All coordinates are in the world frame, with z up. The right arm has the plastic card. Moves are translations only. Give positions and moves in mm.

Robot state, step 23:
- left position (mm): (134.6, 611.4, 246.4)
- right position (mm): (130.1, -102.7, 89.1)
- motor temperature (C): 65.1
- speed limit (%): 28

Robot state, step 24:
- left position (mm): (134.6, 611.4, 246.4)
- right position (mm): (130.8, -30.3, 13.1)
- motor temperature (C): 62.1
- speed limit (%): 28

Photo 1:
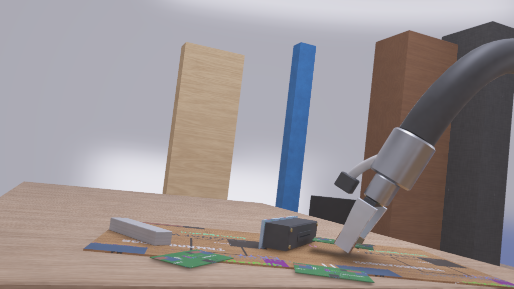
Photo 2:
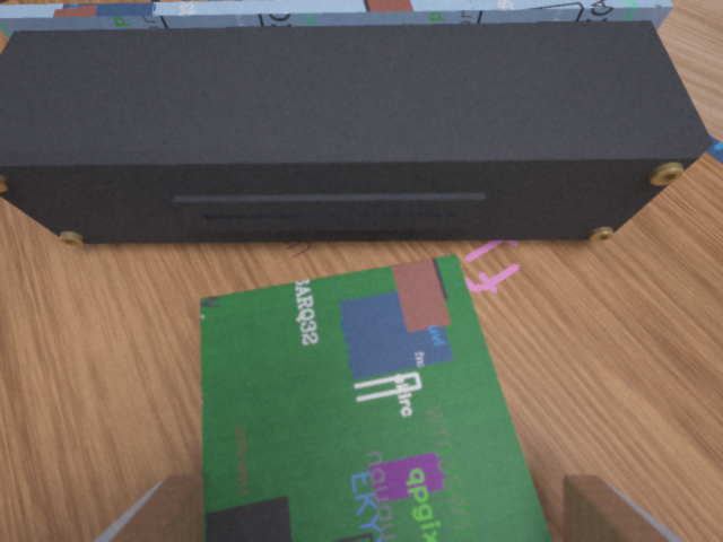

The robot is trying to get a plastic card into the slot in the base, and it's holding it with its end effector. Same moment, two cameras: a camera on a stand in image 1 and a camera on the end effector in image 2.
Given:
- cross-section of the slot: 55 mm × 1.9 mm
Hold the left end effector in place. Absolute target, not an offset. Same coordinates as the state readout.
(134.6, 611.4, 246.4)
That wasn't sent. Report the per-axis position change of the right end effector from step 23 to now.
(0.7, 72.4, -76.0)
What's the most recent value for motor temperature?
62.1 C
